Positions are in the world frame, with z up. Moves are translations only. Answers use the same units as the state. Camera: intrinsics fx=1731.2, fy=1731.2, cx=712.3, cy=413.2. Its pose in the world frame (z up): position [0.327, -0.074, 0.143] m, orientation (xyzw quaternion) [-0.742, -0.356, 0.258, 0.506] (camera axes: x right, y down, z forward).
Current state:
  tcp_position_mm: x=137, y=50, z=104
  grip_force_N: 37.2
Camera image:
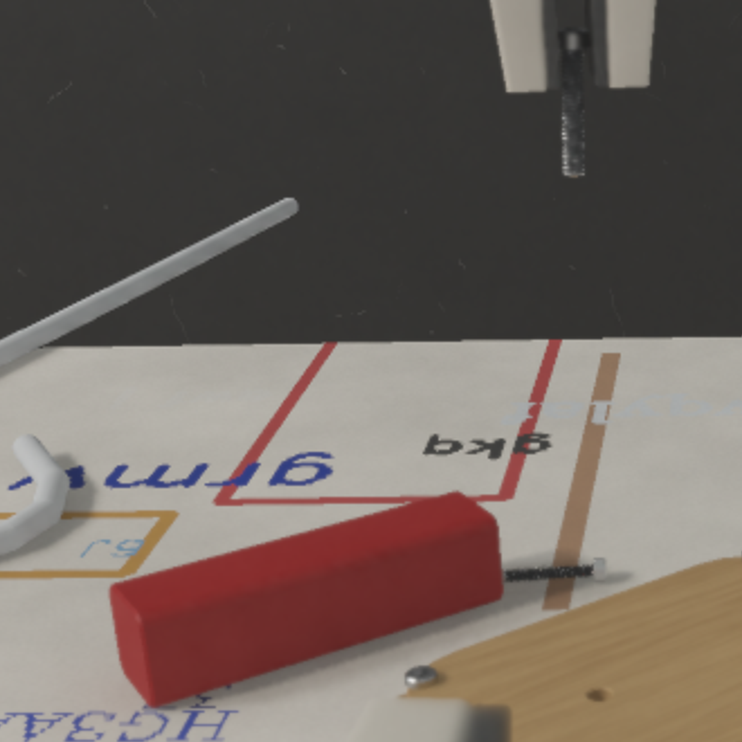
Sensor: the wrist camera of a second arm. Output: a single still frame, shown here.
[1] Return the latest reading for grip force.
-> 37.2 N
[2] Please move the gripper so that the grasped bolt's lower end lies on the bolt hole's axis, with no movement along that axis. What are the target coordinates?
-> x=135, y=51, z=104
